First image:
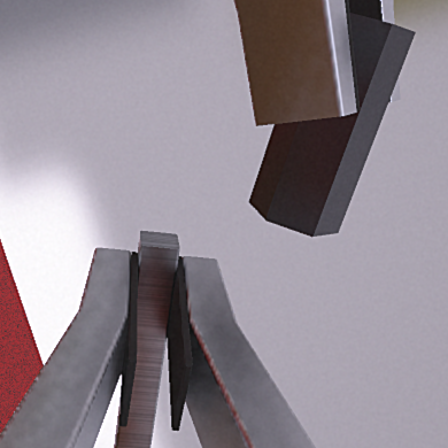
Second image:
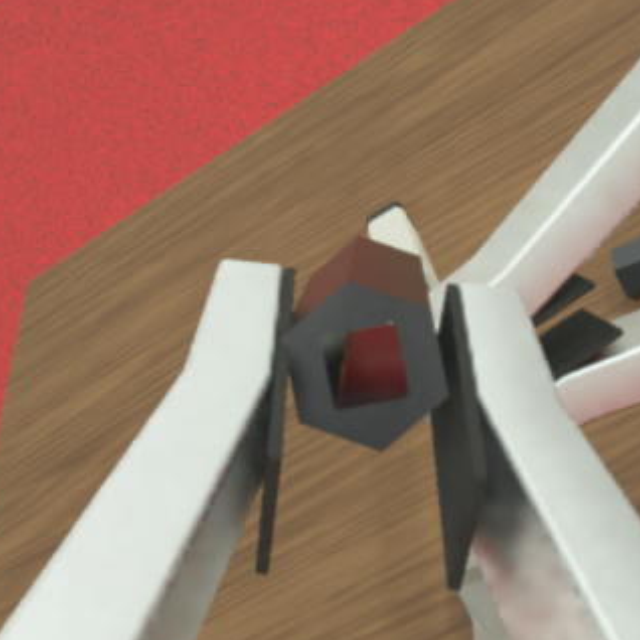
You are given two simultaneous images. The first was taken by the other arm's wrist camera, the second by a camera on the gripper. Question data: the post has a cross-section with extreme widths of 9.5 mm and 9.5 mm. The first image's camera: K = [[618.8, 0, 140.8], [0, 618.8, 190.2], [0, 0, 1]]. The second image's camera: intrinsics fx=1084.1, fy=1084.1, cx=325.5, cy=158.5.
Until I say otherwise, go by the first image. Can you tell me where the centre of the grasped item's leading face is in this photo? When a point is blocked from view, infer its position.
[292, 218]
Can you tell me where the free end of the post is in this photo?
[159, 239]
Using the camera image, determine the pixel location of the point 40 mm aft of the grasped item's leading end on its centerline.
[350, 56]
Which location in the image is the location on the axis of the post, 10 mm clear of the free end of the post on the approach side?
[164, 201]
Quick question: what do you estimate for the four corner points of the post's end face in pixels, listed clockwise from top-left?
[140, 230], [177, 234], [180, 249], [140, 245]
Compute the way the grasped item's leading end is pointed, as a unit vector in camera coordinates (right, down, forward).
[-0.25, 0.92, 0.30]
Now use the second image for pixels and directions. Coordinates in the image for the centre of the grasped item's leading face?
[371, 298]
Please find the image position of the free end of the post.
[458, 423]
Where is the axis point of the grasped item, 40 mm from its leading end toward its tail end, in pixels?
[366, 351]
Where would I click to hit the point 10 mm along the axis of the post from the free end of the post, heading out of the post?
[466, 446]
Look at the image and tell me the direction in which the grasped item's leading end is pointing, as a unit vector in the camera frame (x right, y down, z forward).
[0.06, -0.05, 1.00]
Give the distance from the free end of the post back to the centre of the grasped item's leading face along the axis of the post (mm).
8.8 mm
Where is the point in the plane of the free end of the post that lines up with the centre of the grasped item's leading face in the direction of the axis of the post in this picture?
[368, 283]
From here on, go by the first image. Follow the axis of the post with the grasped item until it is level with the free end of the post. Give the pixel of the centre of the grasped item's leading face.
[285, 251]
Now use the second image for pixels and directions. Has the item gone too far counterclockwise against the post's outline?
No
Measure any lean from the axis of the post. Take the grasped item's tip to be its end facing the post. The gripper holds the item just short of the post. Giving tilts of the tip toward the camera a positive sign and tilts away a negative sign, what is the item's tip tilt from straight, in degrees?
-8°
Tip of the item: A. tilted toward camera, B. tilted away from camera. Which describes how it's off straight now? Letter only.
B
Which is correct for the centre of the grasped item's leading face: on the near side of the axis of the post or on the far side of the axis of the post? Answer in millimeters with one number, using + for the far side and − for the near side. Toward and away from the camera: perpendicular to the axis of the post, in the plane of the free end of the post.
-30.3
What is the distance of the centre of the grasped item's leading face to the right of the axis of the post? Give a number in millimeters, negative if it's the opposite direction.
-8.8
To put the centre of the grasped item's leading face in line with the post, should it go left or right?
right
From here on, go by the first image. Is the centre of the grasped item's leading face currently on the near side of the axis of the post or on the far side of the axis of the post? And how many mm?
far side, 7.0 mm
